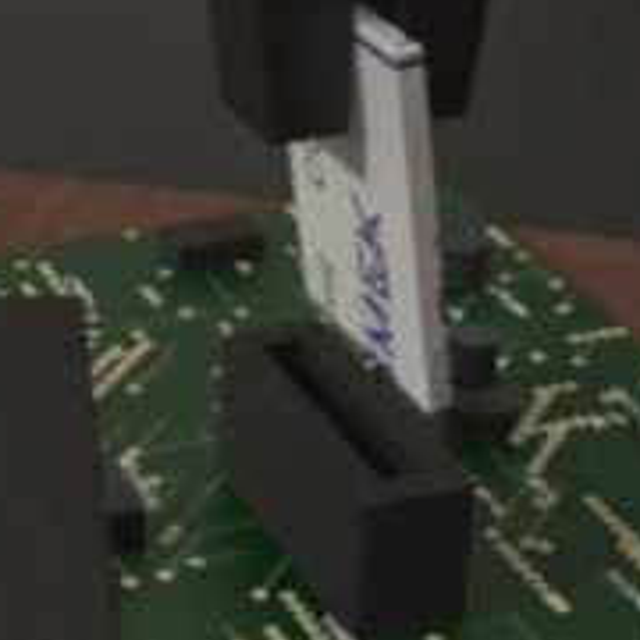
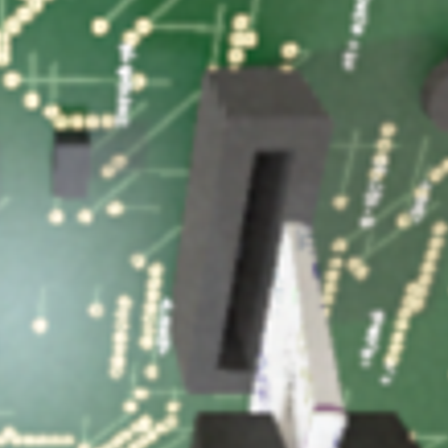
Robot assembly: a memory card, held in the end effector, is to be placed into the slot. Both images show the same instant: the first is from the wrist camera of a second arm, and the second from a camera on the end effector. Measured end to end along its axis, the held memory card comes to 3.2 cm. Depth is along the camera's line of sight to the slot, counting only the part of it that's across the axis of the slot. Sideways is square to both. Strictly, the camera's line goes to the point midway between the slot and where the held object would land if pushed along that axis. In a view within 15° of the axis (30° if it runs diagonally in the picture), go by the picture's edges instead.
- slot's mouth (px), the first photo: (339, 405)
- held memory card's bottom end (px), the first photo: (376, 347)
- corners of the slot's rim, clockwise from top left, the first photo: (261, 345), (302, 338), (426, 472), (381, 480)
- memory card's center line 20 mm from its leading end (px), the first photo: (354, 137)
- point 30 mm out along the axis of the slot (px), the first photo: (354, 86)
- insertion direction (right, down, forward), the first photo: [0.06, 0.87, 0.49]
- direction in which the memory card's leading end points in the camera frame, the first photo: [0.20, 0.83, 0.52]
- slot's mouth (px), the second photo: (252, 268)
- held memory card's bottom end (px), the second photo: (276, 331)
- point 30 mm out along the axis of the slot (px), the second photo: (322, 439)
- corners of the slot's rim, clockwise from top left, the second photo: (254, 149), (295, 149), (251, 371), (215, 370)
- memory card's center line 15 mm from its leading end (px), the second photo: (285, 416)
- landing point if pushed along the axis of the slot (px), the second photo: (262, 296)
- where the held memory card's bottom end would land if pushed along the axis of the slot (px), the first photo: (372, 420)
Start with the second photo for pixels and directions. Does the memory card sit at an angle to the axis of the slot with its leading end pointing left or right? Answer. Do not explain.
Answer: right
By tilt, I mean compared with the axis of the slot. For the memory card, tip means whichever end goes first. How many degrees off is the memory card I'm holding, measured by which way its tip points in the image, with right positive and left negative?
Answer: 8°
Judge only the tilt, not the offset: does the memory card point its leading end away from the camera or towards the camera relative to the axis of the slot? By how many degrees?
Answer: away, 4 degrees
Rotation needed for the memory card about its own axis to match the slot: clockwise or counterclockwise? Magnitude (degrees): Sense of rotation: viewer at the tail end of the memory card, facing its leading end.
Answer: clockwise, 1 degree
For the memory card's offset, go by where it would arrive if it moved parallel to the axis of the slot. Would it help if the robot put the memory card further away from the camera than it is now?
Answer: No
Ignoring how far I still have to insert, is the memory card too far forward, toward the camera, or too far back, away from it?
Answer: It's too far back.
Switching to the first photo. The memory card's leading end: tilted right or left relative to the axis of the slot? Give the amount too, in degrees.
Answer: right, 8 degrees
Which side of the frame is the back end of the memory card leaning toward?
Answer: Left
